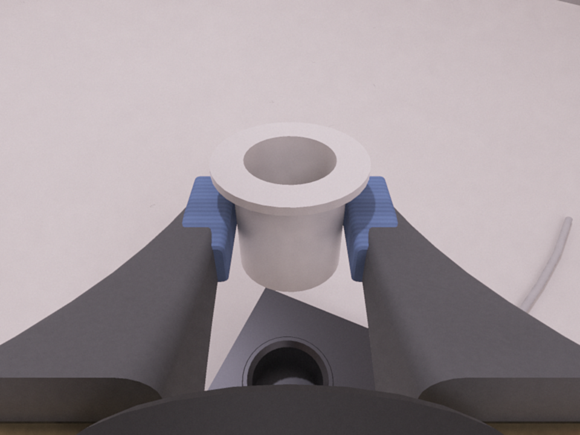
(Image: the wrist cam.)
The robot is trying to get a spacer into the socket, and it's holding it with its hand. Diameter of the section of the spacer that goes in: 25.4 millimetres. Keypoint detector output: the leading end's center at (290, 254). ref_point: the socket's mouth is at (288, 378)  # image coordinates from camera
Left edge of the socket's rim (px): (252, 375)
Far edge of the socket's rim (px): (290, 345)
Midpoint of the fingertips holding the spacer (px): (290, 192)
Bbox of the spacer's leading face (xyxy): [240, 222, 339, 291]
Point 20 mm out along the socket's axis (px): (290, 357)
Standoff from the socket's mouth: 78 mm
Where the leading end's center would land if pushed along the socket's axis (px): (280, 373)

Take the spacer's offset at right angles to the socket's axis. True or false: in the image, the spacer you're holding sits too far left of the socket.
True

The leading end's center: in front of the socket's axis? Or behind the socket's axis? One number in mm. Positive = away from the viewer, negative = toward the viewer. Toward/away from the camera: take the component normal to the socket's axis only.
+2

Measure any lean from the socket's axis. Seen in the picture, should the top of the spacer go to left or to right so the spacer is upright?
right

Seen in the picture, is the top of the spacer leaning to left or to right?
left

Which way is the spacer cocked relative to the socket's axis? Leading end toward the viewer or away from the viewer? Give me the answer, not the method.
Toward
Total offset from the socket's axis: 4 mm
